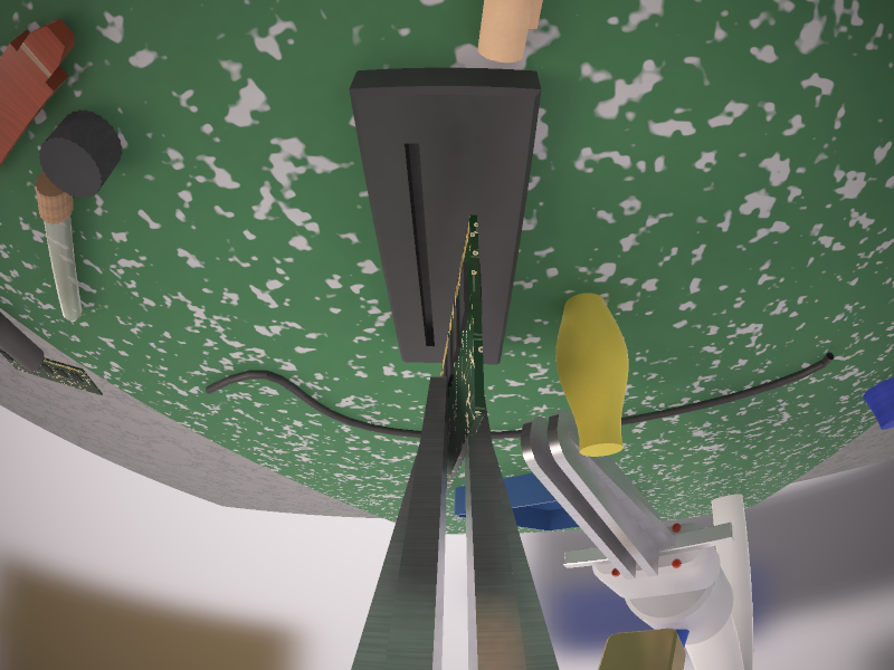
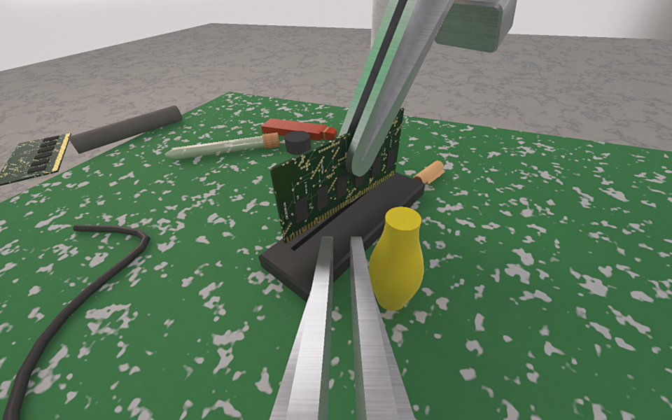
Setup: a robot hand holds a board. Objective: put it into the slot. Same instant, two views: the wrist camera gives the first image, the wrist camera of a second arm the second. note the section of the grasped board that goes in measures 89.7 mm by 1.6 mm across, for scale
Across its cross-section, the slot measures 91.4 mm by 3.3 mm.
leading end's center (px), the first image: [452, 324]
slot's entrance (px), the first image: [423, 270]
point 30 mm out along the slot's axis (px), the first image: [415, 359]
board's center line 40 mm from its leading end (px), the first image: [452, 456]
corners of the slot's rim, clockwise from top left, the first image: [404, 145], [419, 145], [434, 345], [426, 345]
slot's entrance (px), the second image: [343, 209]
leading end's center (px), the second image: [346, 204]
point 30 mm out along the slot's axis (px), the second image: [342, 170]
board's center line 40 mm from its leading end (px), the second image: [347, 143]
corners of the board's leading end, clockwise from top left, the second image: [287, 240], [390, 175], [392, 176], [289, 241]
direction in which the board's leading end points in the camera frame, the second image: [0.01, 0.75, 0.66]
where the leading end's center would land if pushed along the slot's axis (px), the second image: [346, 221]
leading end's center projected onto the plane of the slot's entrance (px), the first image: [453, 286]

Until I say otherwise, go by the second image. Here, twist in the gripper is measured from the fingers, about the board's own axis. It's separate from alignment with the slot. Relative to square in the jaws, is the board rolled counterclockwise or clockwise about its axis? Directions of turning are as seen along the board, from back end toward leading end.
clockwise

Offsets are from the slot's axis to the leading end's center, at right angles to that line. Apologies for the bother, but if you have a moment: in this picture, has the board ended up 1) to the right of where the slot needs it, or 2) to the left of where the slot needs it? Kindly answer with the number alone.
1

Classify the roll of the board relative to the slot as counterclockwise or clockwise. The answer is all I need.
clockwise

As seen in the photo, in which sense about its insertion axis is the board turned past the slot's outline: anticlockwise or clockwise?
clockwise

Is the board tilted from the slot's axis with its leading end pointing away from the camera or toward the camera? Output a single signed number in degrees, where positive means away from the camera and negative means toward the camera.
+1

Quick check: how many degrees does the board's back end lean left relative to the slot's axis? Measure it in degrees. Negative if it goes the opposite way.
-1

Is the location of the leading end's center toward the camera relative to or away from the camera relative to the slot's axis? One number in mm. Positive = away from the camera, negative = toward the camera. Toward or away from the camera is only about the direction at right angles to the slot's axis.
-12

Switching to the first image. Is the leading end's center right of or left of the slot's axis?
right

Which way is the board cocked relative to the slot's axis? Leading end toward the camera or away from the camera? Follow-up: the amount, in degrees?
0 deg
